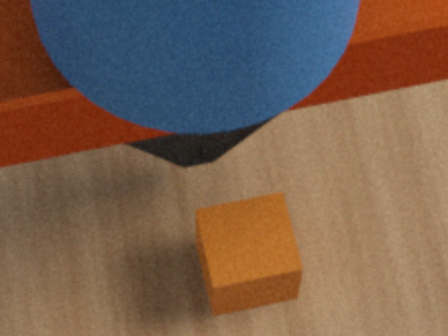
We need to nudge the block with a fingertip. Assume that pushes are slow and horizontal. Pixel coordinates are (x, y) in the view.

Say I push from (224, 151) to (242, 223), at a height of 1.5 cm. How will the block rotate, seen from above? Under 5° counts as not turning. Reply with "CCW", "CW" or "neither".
neither
